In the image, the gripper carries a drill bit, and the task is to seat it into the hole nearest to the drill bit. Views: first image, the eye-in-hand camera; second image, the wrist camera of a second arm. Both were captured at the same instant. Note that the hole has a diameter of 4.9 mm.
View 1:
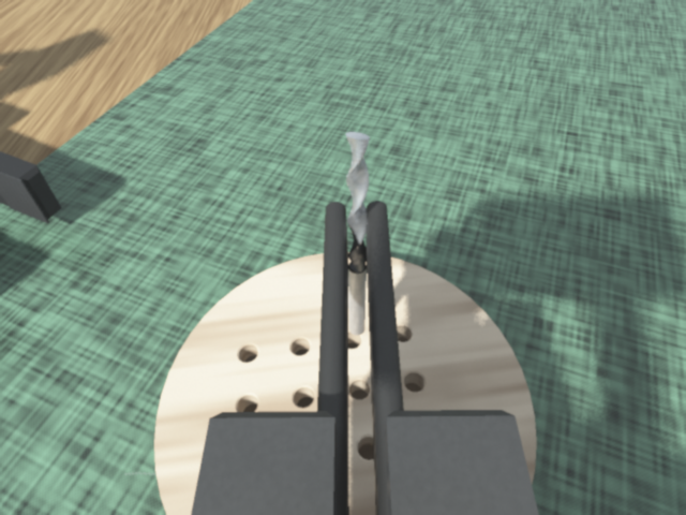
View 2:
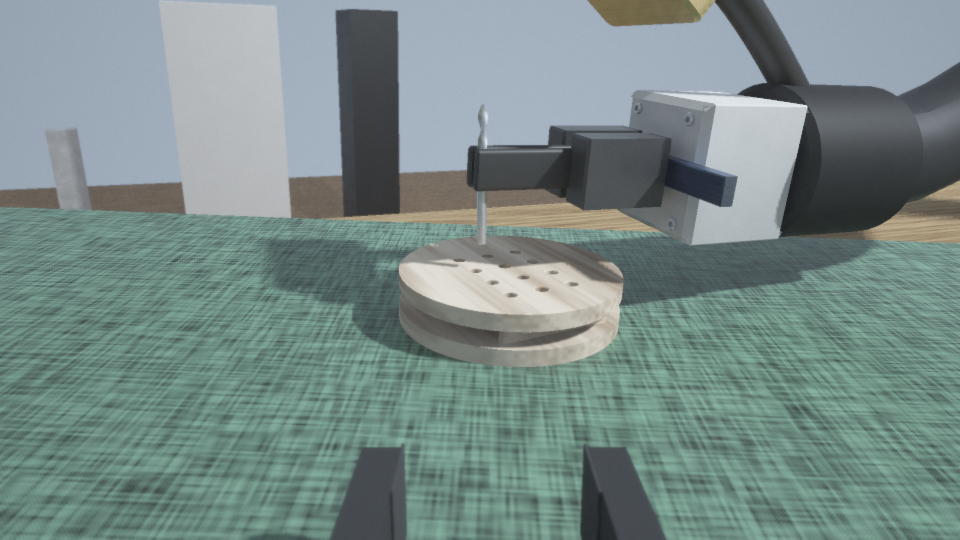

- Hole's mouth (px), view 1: (351, 339)
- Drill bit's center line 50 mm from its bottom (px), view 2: (482, 111)
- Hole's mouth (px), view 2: (474, 270)
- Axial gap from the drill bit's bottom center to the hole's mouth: 10 mm
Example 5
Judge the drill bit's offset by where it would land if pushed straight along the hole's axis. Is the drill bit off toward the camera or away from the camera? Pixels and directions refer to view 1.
toward the camera
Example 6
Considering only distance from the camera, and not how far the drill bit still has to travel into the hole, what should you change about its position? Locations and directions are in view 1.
Move it farther from the camera
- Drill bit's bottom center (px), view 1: (357, 329)
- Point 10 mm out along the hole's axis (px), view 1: (351, 319)
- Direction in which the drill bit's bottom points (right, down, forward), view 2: [-0.01, 0.94, 0.35]
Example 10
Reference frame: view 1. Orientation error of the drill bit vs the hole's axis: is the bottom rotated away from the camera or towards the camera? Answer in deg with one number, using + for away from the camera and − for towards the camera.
-1
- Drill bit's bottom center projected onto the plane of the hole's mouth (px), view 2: (480, 268)
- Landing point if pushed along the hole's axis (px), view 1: (357, 349)
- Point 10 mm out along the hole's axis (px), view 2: (475, 245)
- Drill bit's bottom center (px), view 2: (481, 243)
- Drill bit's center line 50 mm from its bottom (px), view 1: (357, 151)
